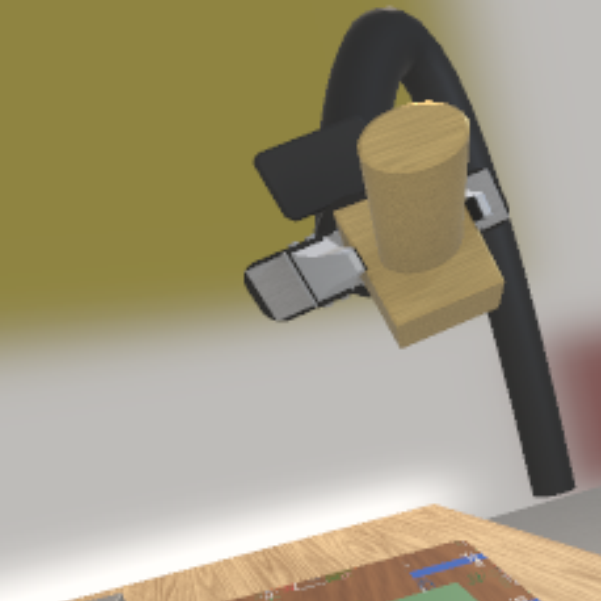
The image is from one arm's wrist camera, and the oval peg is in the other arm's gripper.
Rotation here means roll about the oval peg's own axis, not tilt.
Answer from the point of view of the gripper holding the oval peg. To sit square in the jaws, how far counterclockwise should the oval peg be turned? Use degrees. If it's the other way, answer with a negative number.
-2
